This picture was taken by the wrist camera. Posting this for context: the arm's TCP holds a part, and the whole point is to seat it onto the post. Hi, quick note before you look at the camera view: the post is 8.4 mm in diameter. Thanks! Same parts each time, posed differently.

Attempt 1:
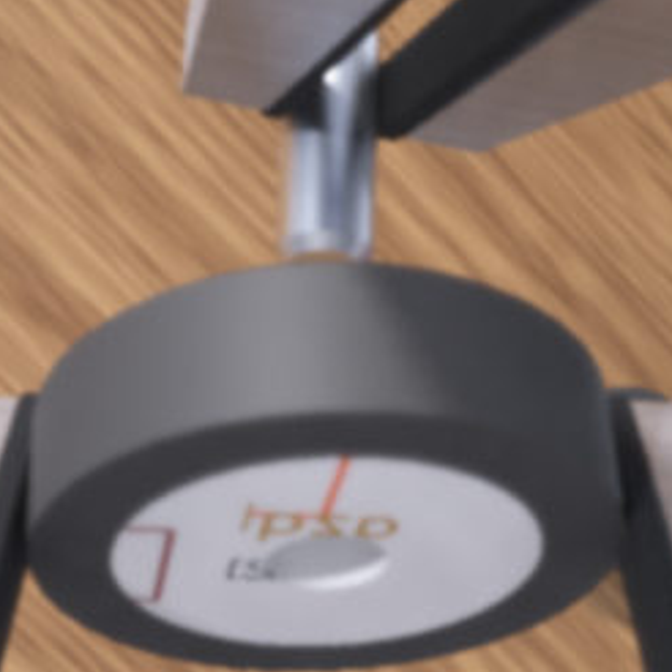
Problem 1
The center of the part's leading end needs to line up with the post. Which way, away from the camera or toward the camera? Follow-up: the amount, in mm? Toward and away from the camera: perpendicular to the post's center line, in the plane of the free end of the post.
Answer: 7 mm away
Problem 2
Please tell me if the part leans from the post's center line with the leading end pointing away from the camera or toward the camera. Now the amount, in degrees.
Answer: 11 degrees away
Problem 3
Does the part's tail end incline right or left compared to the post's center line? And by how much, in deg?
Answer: 4 degrees right
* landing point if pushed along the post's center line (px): [328, 227]
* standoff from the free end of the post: 16 mm

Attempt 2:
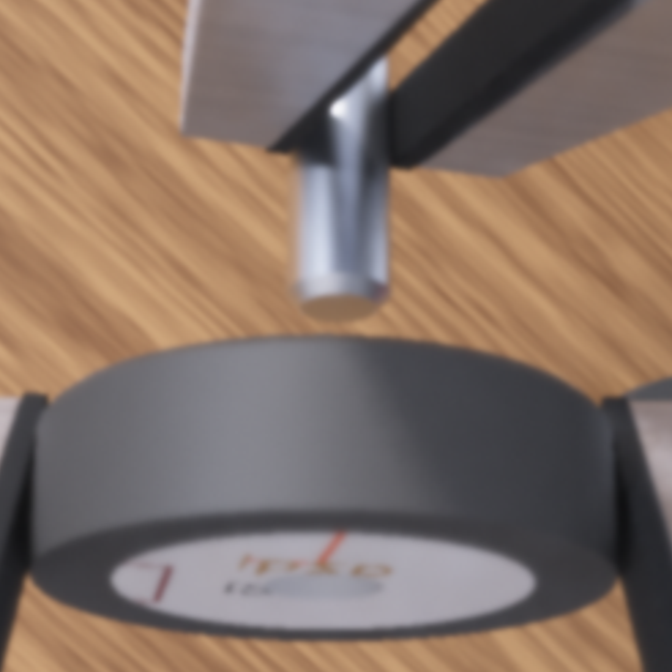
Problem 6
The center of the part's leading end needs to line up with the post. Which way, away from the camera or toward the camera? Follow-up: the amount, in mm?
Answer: 2 mm away
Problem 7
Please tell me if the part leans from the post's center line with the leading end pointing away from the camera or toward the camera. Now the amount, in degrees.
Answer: 0 degrees
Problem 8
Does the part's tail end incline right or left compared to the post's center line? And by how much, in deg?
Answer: 0 degrees
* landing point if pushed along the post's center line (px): [325, 300]
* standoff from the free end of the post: 11 mm

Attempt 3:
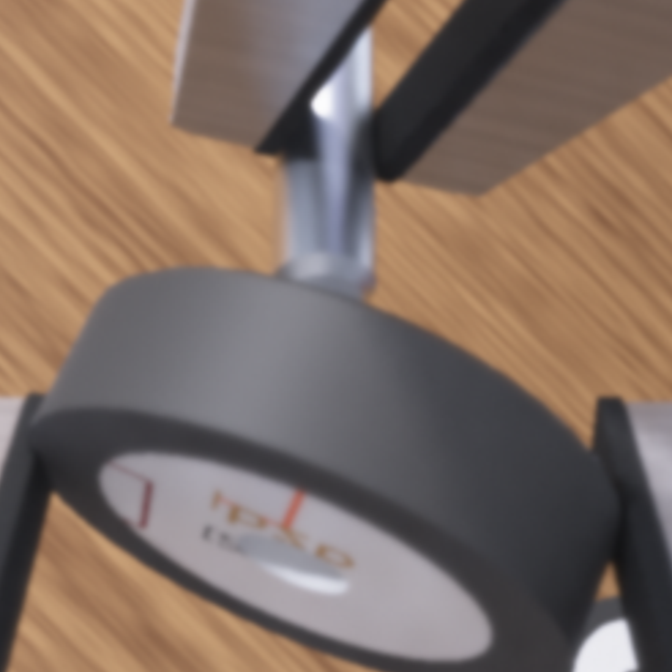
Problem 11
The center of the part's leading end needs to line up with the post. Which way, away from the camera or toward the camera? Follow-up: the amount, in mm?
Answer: 1 mm toward
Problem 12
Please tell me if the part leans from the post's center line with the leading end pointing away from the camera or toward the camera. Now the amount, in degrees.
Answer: 7 degrees toward
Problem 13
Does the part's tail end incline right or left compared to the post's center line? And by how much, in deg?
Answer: 22 degrees left
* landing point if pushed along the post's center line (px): [352, 306]
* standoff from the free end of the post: 11 mm

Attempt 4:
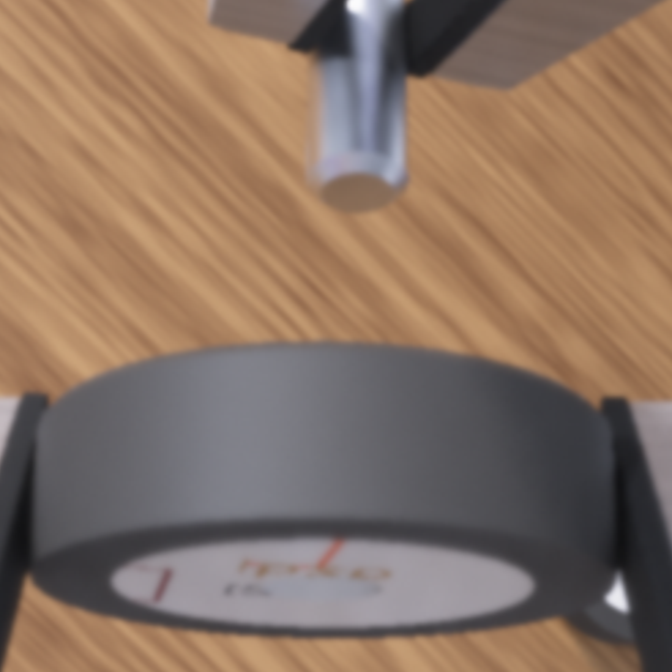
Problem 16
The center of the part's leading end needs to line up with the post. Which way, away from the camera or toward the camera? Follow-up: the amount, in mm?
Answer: 0 mm
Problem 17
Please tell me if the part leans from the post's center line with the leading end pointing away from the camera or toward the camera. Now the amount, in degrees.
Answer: 7 degrees toward
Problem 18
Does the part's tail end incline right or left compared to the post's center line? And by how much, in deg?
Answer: 0 degrees
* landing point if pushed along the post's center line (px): [326, 195]
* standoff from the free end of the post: 22 mm

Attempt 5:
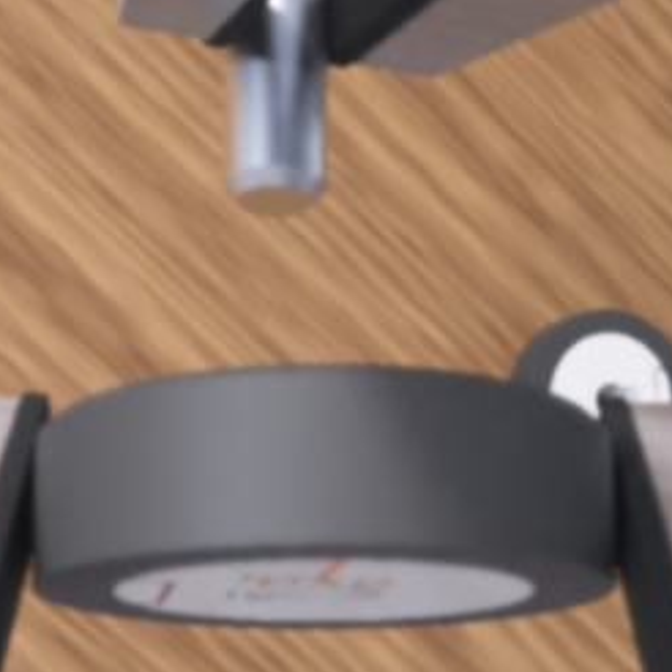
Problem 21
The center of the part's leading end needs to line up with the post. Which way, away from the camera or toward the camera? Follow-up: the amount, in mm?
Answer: 0 mm
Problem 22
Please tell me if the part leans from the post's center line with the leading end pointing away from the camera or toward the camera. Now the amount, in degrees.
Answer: 3 degrees toward
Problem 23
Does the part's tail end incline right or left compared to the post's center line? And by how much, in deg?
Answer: 0 degrees
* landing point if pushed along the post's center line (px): [324, 200]
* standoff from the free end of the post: 20 mm

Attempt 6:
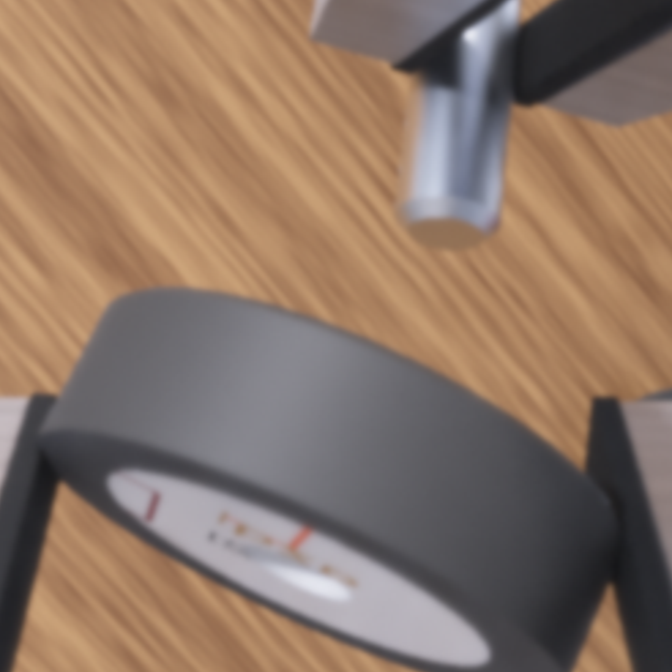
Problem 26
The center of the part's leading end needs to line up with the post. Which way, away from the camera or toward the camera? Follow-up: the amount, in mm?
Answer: 1 mm toward
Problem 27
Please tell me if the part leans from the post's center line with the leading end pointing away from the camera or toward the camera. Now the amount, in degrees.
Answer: 1 degree toward
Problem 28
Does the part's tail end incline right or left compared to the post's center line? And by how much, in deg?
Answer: 18 degrees left
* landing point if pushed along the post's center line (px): [385, 234]
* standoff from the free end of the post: 17 mm

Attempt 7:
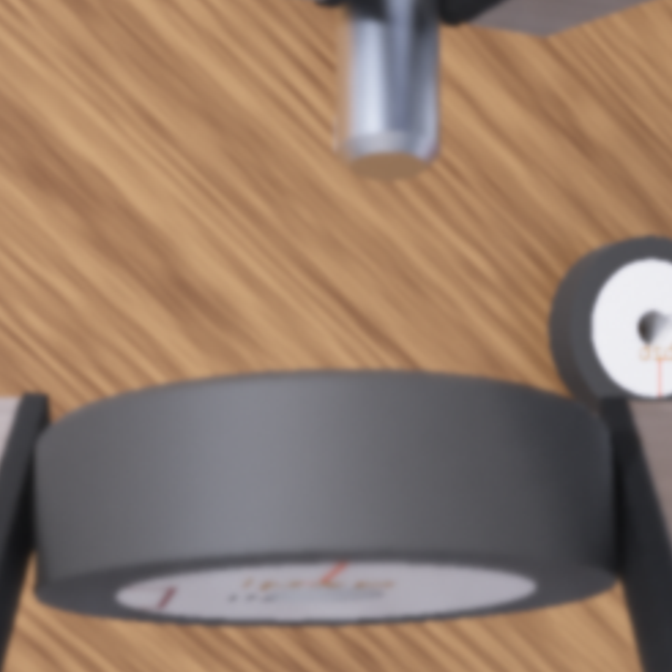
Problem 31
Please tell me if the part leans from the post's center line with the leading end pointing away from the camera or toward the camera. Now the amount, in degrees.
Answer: 0 degrees
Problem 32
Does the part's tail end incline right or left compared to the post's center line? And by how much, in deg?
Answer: 2 degrees right
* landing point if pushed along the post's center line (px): [324, 166]
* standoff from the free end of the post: 22 mm

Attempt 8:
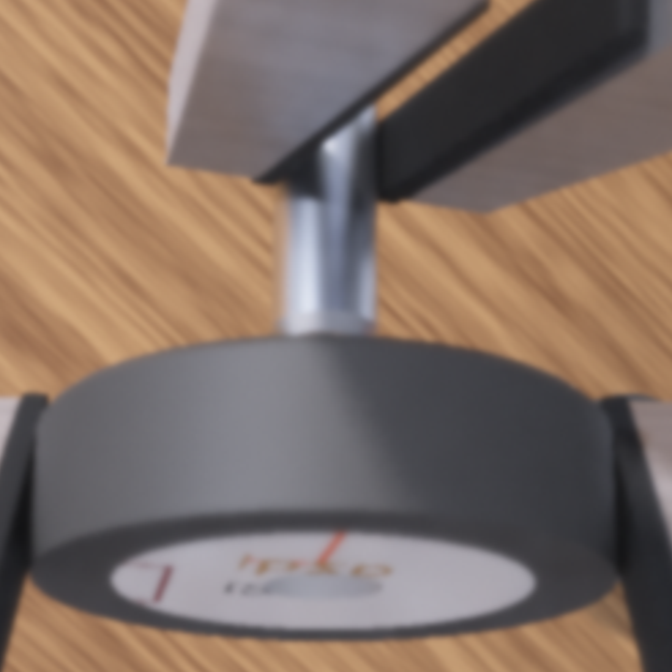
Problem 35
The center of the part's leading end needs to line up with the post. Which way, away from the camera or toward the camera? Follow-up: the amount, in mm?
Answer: 0 mm
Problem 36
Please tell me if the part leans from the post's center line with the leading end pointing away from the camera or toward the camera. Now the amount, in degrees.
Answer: 0 degrees
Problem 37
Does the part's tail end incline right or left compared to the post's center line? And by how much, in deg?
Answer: 0 degrees
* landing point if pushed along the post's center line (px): [324, 344]
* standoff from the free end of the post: 7 mm
